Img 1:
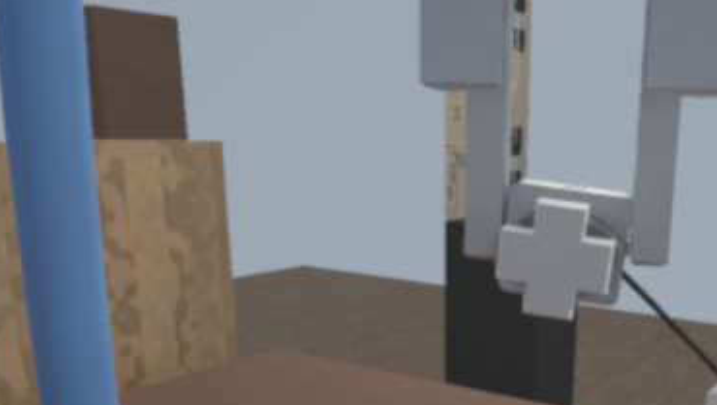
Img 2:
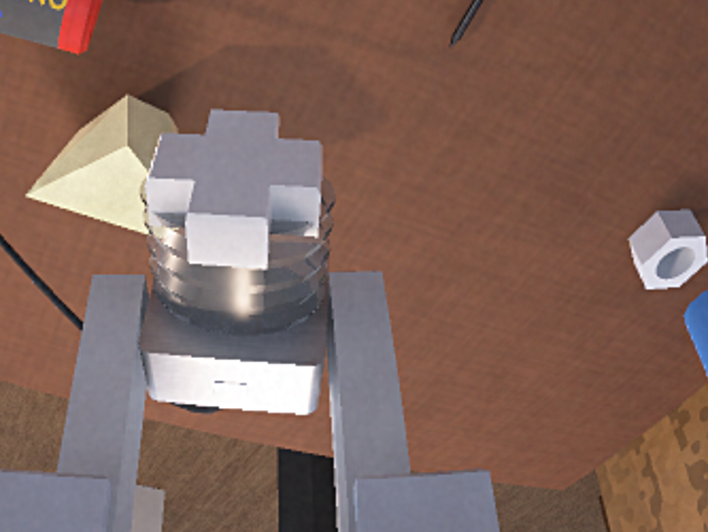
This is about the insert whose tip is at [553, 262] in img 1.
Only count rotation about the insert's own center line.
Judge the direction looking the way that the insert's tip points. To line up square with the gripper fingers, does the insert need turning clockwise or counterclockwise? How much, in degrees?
clockwise, 5.7 deg
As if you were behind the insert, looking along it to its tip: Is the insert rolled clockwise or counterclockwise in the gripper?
counterclockwise
